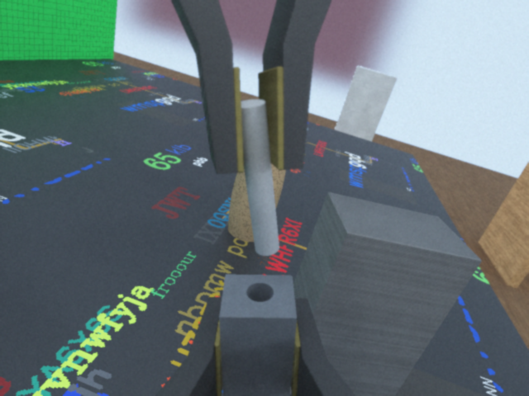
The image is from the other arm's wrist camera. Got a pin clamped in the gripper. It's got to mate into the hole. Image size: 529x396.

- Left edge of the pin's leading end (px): (255, 248)
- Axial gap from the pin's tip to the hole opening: 14.1 mm
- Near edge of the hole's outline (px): (259, 302)
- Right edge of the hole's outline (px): (273, 292)
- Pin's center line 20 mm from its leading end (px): (259, 178)
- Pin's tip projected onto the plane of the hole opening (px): (265, 289)
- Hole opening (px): (260, 292)
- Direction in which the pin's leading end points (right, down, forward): [0.10, 0.86, 0.50]
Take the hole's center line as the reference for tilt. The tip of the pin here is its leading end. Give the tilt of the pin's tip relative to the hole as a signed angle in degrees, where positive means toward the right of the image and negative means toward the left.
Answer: +7°
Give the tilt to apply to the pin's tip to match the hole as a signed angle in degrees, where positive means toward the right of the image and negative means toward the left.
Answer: -7°
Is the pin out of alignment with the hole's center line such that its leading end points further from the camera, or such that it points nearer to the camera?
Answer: Further
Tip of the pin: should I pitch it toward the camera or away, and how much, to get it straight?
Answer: Toward, 2°
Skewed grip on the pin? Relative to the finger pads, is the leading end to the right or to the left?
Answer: Right
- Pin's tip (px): (267, 247)
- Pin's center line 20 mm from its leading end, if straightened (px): (269, 177)
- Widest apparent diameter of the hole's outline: 27 px
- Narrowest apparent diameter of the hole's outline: 19 px
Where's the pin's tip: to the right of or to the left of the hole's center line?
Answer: Right
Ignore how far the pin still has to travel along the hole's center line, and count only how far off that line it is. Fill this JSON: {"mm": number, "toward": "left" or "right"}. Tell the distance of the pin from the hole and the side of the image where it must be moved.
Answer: {"mm": 1.6, "toward": "left"}
